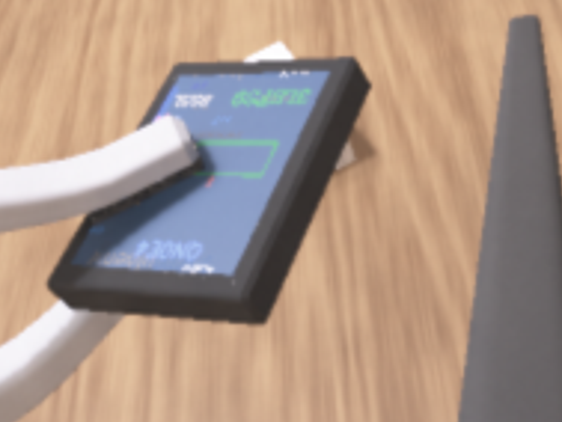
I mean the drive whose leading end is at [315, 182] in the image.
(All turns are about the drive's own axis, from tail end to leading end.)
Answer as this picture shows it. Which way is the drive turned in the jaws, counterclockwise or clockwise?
Counterclockwise

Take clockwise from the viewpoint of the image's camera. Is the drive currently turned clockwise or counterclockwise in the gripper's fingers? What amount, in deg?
10° counterclockwise

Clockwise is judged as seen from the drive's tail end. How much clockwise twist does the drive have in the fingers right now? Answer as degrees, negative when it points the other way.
+10
